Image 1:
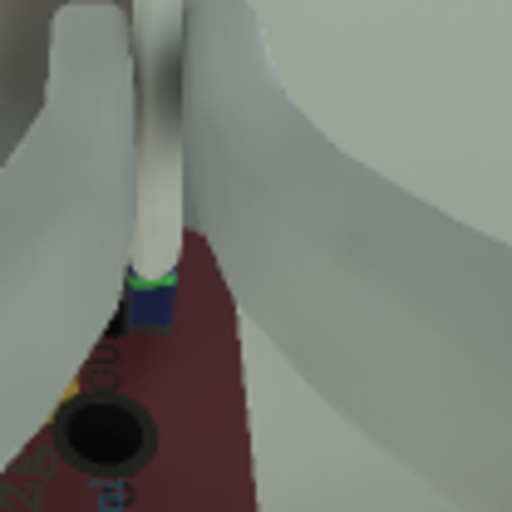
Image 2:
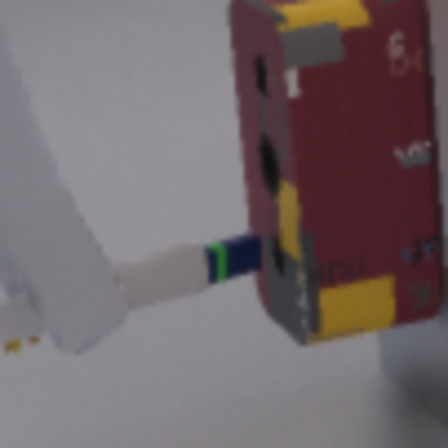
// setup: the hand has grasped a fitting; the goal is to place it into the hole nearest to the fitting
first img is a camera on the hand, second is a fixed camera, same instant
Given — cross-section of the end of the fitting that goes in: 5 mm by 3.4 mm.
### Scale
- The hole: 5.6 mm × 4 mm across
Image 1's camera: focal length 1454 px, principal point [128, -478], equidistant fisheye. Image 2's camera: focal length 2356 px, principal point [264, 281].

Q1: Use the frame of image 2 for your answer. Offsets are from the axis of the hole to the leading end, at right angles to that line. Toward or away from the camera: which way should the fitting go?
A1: Toward the camera

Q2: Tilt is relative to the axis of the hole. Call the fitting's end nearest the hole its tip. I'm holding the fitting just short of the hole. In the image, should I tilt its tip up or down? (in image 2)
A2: Down

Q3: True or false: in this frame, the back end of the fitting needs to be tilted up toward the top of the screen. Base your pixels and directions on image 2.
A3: True

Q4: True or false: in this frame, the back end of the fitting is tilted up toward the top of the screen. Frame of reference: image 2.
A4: False

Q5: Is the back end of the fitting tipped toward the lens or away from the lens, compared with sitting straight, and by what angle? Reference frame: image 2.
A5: Toward the lens, 10°

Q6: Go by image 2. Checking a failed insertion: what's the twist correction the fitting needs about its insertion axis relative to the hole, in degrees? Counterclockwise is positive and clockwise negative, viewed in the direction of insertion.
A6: 9°

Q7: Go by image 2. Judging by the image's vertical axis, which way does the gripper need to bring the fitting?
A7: Down
